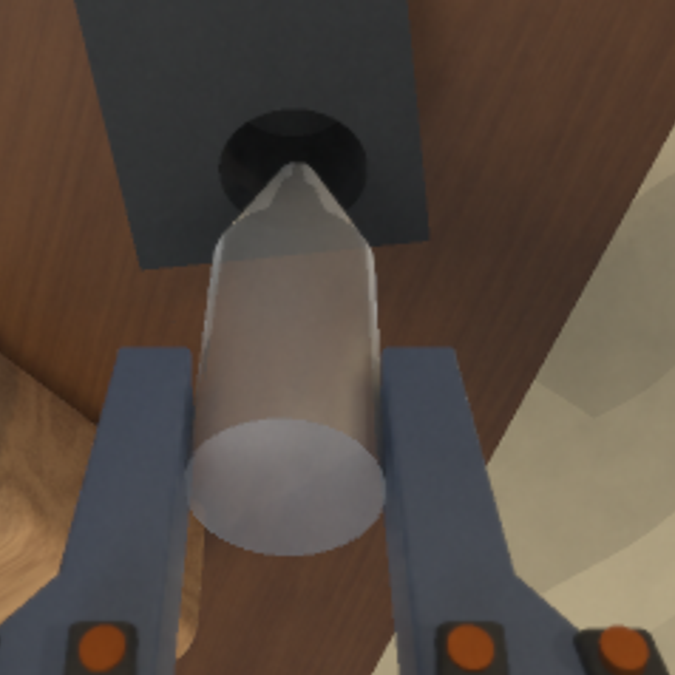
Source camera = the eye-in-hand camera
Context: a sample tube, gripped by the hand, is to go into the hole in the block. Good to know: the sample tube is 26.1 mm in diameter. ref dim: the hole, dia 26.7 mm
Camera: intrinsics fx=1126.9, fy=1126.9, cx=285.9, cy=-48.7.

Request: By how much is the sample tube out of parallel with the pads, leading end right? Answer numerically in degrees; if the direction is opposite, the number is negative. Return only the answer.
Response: 2

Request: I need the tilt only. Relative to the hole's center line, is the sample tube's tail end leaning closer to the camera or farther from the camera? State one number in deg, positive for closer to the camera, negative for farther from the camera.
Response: 0

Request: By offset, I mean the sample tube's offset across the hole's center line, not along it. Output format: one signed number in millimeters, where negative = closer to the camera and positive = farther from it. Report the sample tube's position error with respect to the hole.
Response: 1.2

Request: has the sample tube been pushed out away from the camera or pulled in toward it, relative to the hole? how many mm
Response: pushed out away from the camera, 1.2 mm

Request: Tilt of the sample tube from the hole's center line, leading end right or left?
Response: Right

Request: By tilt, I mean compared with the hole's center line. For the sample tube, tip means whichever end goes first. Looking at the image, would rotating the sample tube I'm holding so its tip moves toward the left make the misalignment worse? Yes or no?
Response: No

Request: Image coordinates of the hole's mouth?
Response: (293, 170)

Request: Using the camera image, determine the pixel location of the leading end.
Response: (297, 177)

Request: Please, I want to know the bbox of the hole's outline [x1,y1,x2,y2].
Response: [218, 108, 367, 229]

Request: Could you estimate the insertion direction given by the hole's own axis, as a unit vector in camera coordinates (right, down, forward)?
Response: [0.00, -0.45, 0.89]

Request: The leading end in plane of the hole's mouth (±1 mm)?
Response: Yes

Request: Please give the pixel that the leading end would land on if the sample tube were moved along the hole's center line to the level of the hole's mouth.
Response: (297, 176)
